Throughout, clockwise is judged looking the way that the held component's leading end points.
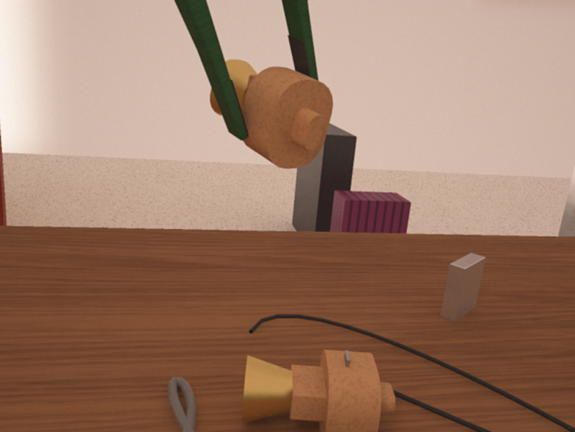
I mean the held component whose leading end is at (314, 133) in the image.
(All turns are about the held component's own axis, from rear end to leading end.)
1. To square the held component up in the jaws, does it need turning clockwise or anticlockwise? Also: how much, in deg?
clockwise, 32°
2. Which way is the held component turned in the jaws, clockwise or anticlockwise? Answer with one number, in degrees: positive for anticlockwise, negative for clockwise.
32
